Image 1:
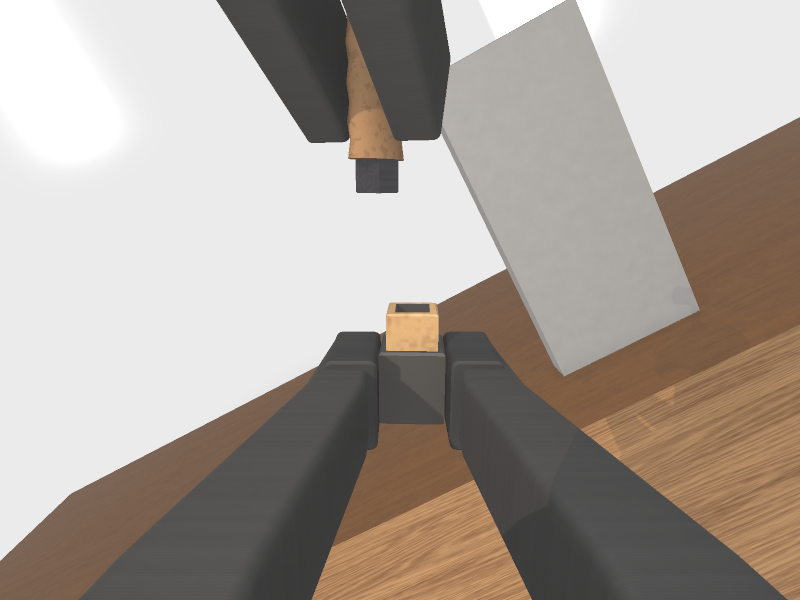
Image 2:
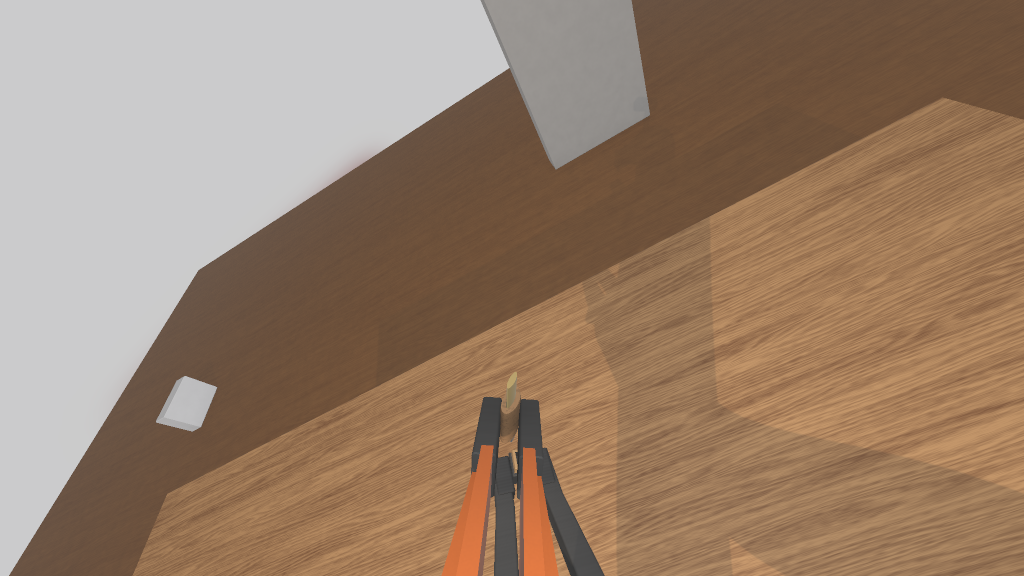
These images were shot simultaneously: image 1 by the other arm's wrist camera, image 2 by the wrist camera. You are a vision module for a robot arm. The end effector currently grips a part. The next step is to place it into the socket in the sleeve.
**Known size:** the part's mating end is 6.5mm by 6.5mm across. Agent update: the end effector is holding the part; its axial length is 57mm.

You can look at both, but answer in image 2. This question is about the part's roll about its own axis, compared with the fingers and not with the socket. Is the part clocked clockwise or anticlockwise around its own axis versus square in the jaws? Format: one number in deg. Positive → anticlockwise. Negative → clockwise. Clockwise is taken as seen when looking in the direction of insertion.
-22

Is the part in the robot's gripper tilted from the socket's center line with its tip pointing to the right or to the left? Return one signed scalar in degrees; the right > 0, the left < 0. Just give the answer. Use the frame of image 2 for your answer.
0

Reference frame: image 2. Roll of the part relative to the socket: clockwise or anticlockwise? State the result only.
clockwise

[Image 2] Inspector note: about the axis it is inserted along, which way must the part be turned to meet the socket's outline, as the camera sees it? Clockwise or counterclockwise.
counterclockwise

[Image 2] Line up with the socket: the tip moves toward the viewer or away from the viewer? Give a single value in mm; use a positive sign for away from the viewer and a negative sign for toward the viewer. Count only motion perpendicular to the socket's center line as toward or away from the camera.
-2.5
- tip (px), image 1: (377, 192)
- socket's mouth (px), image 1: (412, 308)
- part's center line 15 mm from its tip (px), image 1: (376, 118)
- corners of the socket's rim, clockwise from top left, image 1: (396, 303), (429, 304), (430, 312), (394, 312)
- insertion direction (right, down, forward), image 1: [0.00, 0.97, 0.23]
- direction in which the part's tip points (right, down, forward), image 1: [0.00, 0.97, 0.23]
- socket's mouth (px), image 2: (522, 457)
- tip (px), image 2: (508, 434)
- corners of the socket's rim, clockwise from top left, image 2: (515, 452), (527, 450), (529, 462), (517, 465)
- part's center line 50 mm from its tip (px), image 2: (511, 388)
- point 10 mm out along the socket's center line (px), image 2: (523, 451)
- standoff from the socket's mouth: 24.1 mm
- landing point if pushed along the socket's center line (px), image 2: (508, 451)
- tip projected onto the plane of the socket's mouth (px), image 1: (378, 302)
